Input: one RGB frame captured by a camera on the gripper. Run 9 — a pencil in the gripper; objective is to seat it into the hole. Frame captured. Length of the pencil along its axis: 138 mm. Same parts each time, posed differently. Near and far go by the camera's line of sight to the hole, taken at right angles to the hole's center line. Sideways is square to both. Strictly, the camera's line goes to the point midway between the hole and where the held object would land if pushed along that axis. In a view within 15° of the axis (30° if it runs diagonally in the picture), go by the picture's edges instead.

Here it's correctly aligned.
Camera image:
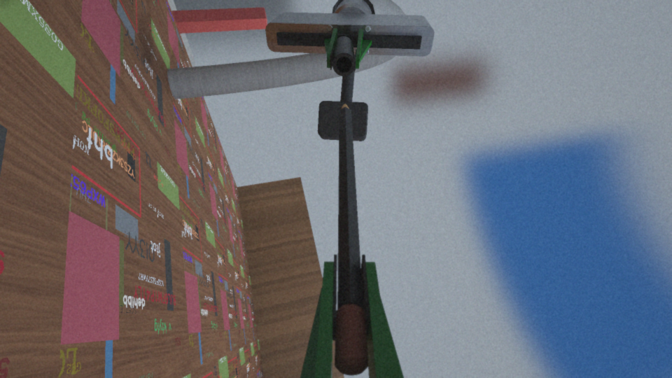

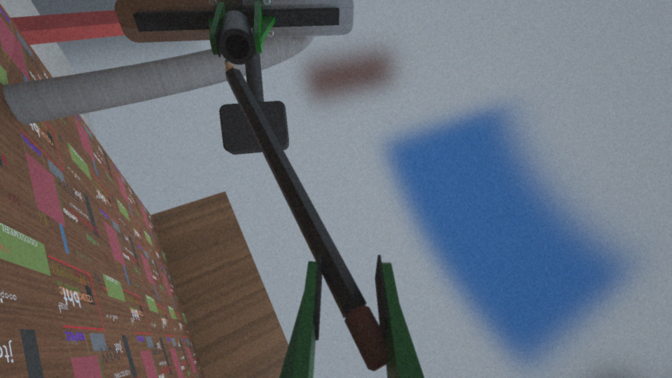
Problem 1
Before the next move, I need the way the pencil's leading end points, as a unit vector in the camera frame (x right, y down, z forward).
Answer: [-0.45, -0.73, 0.52]
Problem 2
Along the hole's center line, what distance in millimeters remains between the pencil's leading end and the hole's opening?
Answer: Can't tell exactly from nearly end-on: about 8 to 26 mm. A look from the side would settle it.

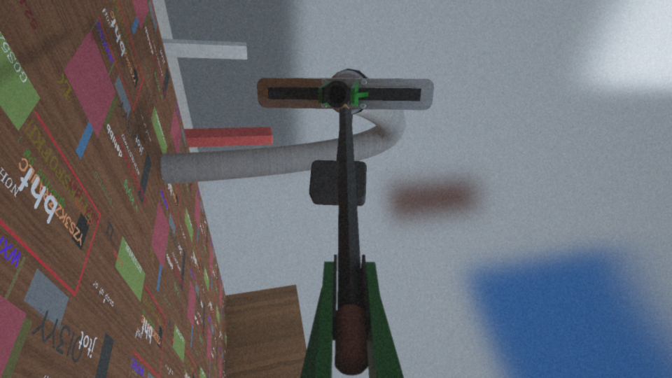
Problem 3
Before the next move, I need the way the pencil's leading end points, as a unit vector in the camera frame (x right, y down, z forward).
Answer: [0.01, -0.62, 0.79]
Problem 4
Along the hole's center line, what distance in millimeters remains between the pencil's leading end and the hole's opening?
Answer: Can't tell exactly from nearly end-on: about 26 to 48 mm. A look from the side would settle it.

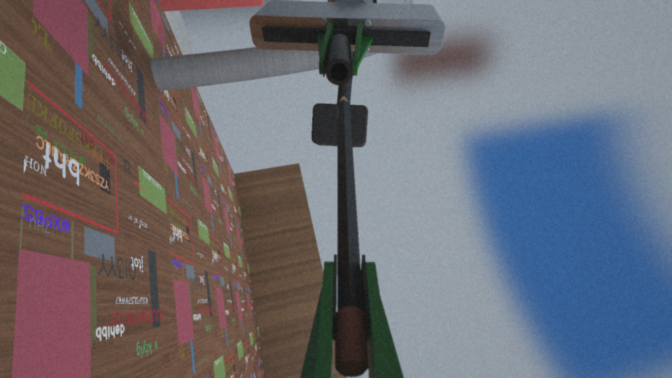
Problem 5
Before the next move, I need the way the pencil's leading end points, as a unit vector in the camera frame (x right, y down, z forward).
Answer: [0.00, -0.65, 0.76]
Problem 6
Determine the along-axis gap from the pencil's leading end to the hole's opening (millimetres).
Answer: 29.6 mm

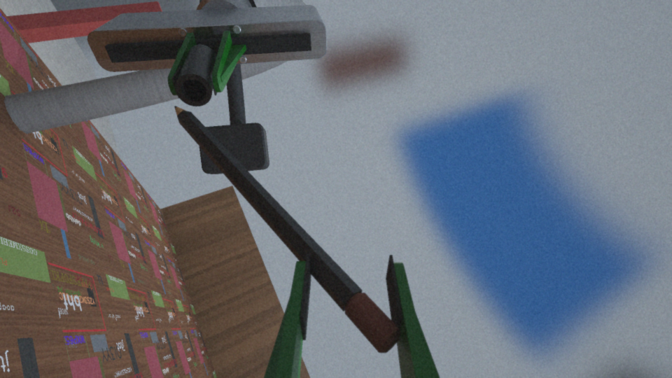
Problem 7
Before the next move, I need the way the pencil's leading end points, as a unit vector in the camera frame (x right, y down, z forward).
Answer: [-0.64, -0.54, 0.54]
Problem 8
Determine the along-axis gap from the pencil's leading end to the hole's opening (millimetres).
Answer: 10.2 mm

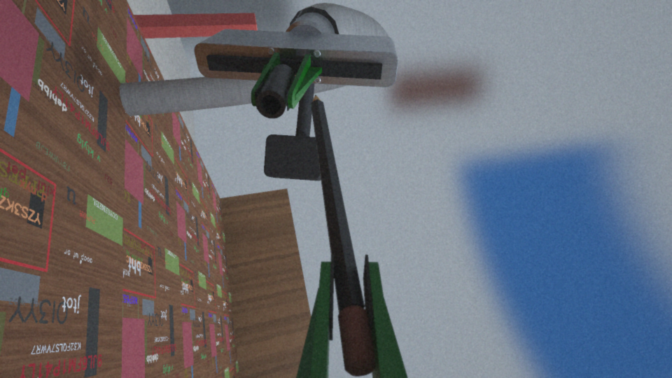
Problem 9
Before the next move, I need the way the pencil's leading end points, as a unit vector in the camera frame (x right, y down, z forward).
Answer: [-0.12, -0.65, 0.75]
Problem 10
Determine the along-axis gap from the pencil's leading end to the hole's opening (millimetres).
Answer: 2.7 mm

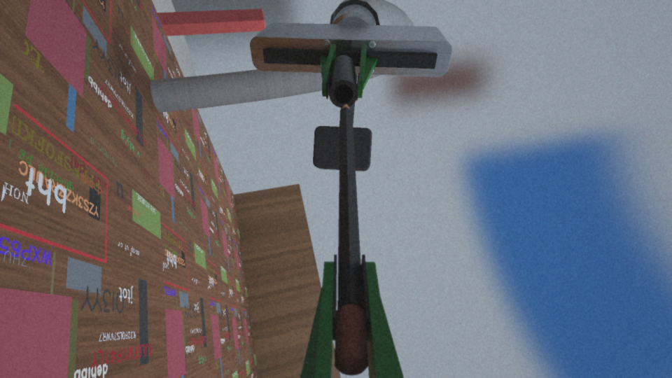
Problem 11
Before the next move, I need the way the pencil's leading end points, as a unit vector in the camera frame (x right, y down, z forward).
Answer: [0.01, -0.62, 0.79]
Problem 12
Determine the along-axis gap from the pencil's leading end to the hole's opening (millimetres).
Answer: 10.1 mm

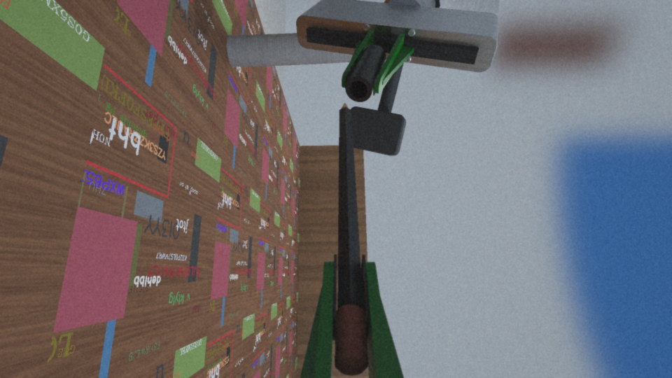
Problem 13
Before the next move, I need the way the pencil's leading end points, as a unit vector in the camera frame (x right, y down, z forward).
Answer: [0.01, -0.62, 0.79]
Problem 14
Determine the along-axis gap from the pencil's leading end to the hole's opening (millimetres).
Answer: 21.6 mm
